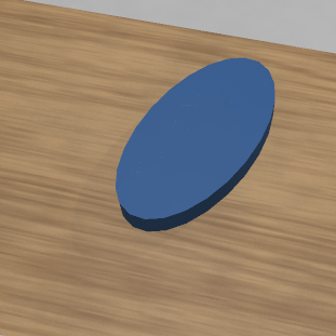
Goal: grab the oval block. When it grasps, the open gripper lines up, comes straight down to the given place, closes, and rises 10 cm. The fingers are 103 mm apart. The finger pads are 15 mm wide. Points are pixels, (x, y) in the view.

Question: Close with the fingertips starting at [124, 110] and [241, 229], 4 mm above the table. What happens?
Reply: It's held firmly, and lifts cleanly.
